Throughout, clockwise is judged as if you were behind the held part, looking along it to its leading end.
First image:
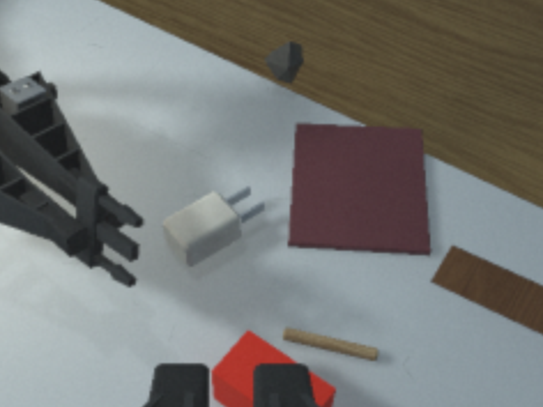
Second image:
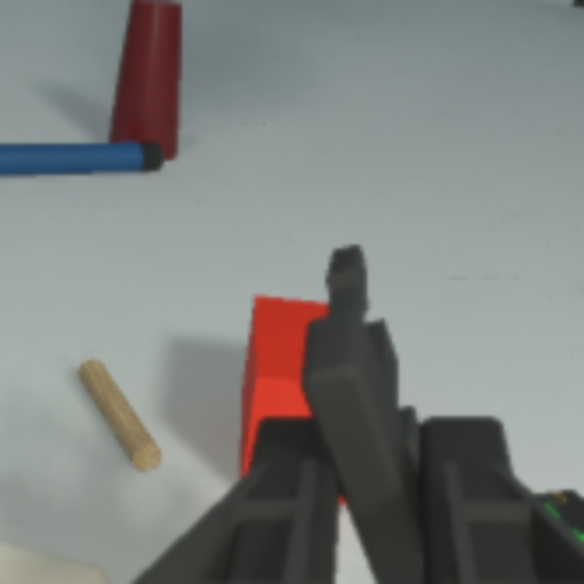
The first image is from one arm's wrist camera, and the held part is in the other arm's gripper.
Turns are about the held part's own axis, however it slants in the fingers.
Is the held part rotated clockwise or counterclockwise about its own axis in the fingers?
counterclockwise
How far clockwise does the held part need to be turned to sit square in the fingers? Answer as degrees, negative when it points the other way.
16
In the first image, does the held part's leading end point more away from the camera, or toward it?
toward
